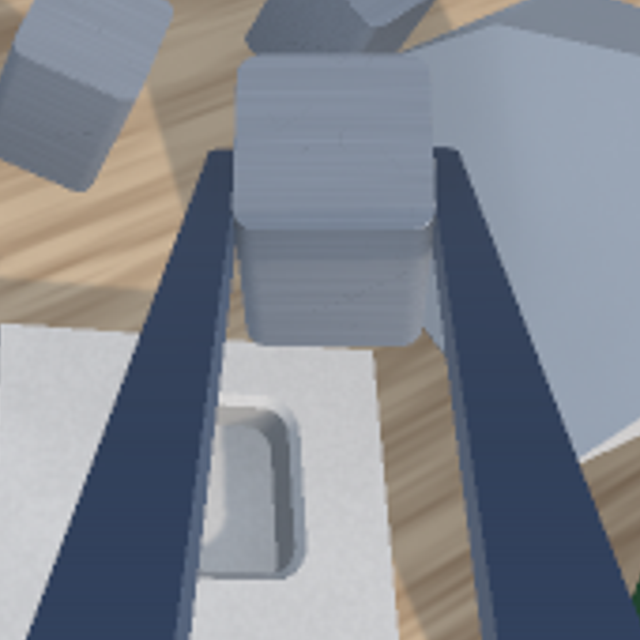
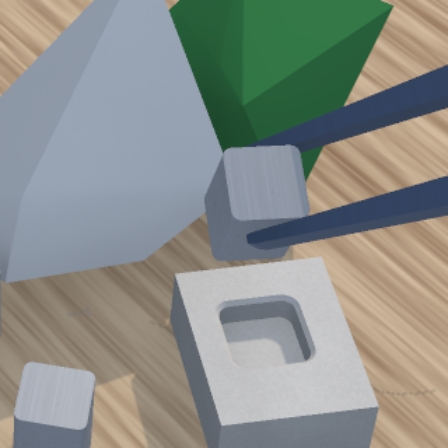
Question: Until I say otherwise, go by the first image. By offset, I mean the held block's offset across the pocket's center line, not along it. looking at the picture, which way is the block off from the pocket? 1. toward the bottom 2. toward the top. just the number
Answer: 2

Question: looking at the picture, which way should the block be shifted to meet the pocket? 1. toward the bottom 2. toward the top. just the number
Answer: 1

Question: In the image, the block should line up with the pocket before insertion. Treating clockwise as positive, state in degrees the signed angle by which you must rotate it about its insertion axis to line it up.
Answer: -4°

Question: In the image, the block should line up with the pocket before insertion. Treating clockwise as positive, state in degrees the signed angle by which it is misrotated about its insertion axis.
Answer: +4°

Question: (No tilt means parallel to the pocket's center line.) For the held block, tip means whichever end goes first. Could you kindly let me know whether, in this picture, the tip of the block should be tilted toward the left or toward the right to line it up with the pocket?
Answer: The tip should be tilted toward the left.

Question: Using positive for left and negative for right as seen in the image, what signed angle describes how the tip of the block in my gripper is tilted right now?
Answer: -20°

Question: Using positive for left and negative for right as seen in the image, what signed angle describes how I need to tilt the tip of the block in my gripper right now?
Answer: 20°
